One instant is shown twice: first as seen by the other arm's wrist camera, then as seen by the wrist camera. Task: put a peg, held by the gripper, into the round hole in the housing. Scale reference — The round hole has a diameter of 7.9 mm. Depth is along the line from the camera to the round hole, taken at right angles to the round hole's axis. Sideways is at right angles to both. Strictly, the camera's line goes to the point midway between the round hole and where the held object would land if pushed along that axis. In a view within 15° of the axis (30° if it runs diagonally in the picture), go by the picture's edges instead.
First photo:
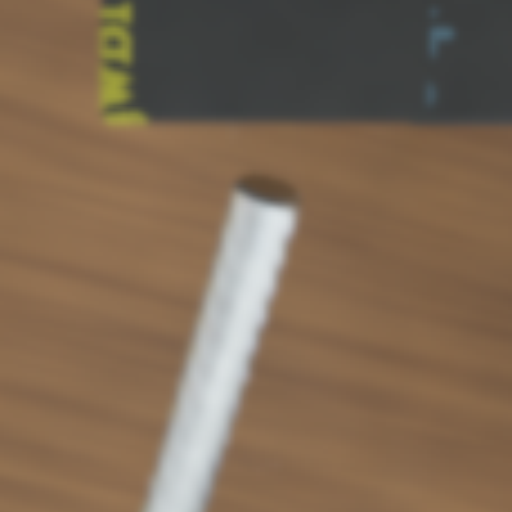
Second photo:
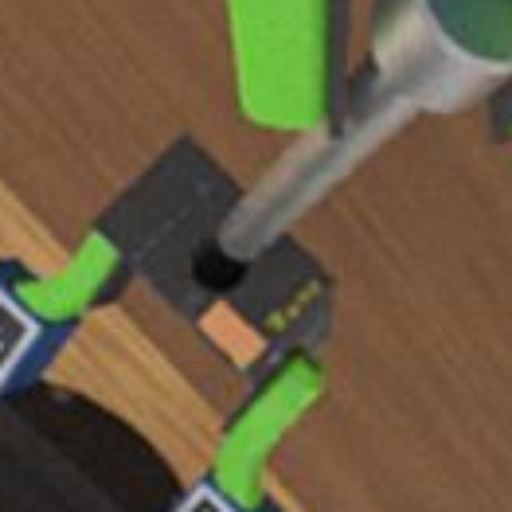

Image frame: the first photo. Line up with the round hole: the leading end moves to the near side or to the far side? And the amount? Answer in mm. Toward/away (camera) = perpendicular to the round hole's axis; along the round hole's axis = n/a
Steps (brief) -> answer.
The first photo: leading end at x=269, y=187, round hole at x=288, y=115
The second photo: leading end at x=240, y=238, round hole at x=220, y=263
Let g be the gap along the axis, d the offset away from the first photo's camera, and s the offset to the right in the first photo
s ≈ -1.3 mm
In the first photo it looks 5.8 mm out along the axis: 1.0 g - 0.07 d = 5.8
In the second photo it looks 3.8 mm across the axis (right is positive): 0.91 d - 0.42 s = 3.8
Solving: g = 6.1 mm, d = 3.6 mm
So: near side, 3.6 mm

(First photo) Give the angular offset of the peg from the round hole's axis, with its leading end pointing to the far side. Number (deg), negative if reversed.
-13

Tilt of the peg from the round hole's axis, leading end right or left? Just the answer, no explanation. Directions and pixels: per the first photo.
right

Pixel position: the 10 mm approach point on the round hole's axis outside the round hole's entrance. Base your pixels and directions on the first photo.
x=286, y=245

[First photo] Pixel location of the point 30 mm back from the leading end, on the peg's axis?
x=182, y=481

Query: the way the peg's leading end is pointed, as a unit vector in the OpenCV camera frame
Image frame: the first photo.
[0.27, -0.90, -0.35]

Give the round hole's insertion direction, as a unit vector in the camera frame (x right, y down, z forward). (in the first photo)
[0.01, -0.99, -0.15]

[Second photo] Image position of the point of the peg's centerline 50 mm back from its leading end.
x=403, y=73

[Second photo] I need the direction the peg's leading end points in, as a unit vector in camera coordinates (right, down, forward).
[-0.41, 0.04, 0.91]

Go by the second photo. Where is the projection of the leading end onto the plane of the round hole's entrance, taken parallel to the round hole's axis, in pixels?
x=243, y=250

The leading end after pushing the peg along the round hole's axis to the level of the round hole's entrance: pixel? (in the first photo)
x=270, y=111

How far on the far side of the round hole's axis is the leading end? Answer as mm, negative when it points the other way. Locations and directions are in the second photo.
0.5
